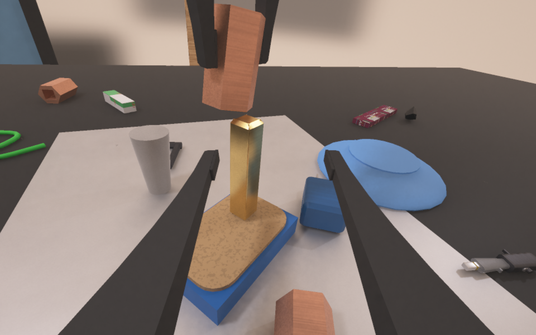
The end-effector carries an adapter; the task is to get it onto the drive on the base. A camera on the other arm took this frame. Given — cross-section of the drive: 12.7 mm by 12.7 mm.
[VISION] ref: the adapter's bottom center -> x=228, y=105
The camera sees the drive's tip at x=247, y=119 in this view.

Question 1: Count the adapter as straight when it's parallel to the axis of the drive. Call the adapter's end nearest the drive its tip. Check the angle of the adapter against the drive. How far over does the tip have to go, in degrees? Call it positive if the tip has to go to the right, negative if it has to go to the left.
+6°

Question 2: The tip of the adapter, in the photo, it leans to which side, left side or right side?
left

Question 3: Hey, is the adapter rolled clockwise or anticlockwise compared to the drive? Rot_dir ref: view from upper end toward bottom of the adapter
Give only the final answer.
Clockwise

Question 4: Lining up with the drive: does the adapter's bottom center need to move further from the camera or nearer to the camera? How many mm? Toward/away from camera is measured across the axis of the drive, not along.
Nearer, 7.9 mm

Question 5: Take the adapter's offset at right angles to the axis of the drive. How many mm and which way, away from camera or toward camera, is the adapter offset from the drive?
7.9 mm away from the camera.

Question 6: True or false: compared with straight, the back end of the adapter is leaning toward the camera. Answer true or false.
false
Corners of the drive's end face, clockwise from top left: x=232, y=118, x=245, y=113, x=261, y=119, x=249, y=124
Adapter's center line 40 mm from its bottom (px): x=237, y=17
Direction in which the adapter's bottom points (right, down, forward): [-0.18, 0.90, 0.41]
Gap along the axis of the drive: 3.8 mm
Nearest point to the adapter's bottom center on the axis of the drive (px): x=247, y=111
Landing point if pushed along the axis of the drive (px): x=228, y=112
